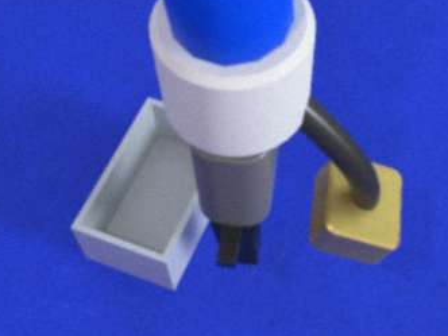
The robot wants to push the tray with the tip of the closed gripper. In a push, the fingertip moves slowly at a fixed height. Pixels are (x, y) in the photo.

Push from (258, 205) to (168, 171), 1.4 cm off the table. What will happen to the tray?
It slides, and turns counterclockwise by about 30° (seen from above).
